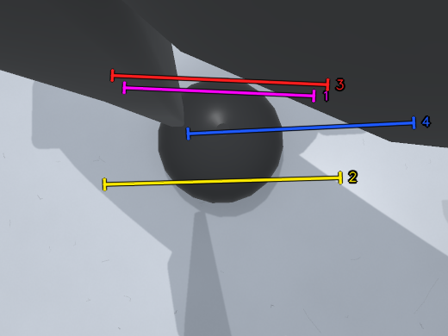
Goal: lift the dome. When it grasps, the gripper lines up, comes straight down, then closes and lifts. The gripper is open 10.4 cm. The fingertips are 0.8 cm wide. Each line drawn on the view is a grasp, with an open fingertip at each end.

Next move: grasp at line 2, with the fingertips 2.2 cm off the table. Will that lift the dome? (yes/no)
no
